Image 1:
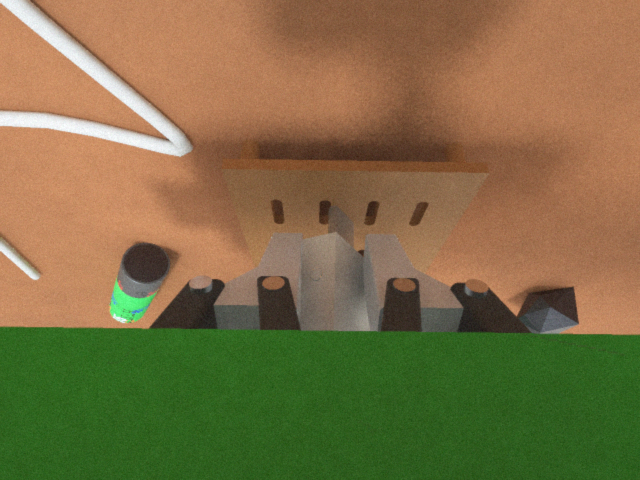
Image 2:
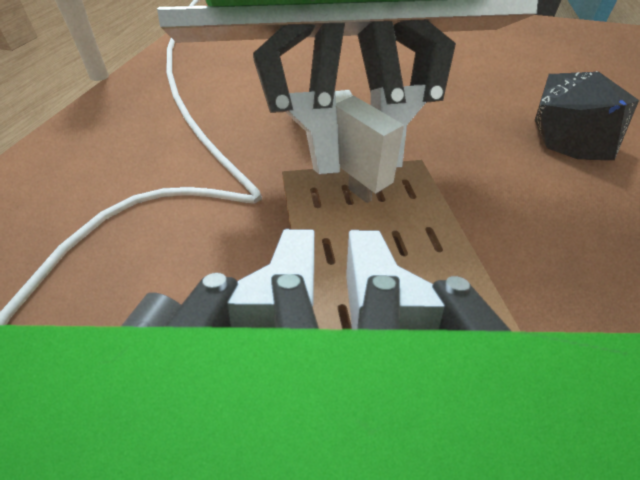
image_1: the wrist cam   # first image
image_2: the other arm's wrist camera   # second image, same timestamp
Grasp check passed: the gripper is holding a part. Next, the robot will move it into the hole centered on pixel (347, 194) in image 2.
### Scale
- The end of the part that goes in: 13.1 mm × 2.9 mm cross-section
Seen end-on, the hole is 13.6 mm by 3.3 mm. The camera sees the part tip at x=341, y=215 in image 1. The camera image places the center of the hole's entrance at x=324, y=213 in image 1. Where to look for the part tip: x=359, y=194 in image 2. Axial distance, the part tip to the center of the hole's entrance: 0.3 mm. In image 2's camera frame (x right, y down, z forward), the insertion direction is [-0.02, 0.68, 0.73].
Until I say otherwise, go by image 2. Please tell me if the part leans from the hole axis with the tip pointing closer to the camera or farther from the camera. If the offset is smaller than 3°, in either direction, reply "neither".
neither
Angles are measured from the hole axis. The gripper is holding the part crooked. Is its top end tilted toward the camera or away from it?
toward
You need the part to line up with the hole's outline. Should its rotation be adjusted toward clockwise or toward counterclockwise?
It should be adjusted toward clockwise.
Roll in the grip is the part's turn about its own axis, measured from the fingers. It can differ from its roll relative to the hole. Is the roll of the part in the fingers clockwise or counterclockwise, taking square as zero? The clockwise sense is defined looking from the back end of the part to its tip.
Counterclockwise
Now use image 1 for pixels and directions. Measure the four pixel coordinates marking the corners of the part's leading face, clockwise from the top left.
x=328, y=207, x=336, y=205, x=354, y=223, x=346, y=225
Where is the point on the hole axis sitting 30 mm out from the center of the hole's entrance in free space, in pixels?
x=324, y=310
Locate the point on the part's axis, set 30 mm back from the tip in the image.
x=339, y=314
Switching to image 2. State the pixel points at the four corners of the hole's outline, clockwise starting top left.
x=340, y=185, x=347, y=184, x=354, y=204, x=346, y=205
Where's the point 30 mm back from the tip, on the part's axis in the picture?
x=365, y=135
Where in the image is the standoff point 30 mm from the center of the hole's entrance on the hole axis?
x=353, y=134
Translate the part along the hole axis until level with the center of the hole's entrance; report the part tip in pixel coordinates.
x=359, y=194
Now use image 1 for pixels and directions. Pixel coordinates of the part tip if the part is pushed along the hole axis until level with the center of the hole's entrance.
x=341, y=215
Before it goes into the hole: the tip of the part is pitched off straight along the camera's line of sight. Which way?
Toward the lens
